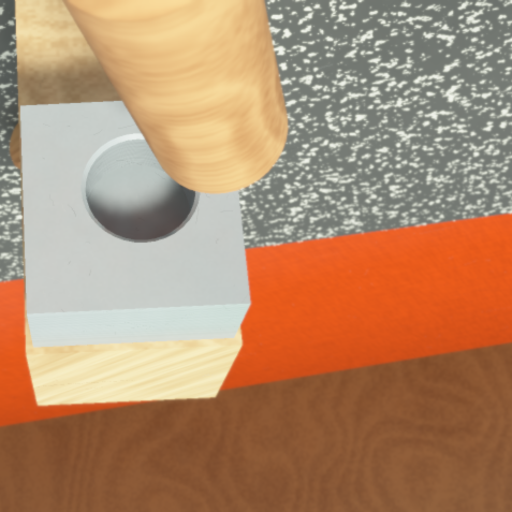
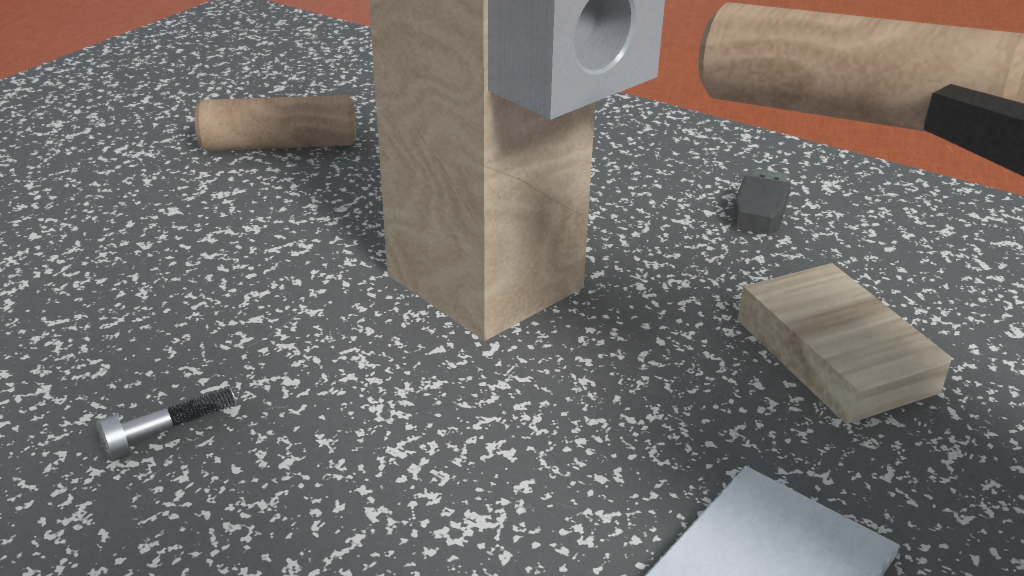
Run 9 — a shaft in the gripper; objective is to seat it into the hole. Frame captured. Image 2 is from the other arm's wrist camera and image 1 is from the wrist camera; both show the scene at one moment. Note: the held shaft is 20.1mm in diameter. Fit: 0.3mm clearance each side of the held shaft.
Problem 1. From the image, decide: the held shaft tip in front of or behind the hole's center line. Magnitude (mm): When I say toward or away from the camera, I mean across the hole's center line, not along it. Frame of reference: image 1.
in front, 7 mm
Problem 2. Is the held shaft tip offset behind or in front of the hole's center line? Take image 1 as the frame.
in front
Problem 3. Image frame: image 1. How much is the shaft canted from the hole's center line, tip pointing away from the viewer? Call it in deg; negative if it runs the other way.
9
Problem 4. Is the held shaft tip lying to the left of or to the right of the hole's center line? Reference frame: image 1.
right
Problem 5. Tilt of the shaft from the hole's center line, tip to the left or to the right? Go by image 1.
right
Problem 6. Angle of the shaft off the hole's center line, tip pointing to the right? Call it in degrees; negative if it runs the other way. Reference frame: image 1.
13
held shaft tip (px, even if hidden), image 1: (220, 132)
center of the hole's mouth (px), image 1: (140, 187)
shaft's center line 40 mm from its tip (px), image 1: (173, 12)
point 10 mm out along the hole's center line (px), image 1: (143, 164)
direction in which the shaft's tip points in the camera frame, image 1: [0.27, 0.23, 0.94]
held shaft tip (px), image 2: (713, 50)
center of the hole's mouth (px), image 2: (605, 30)
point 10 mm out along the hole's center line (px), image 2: (635, 41)
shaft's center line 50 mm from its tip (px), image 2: (960, 82)
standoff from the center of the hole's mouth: 40 mm
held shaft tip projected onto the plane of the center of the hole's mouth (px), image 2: (580, 2)
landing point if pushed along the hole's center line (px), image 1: (195, 230)
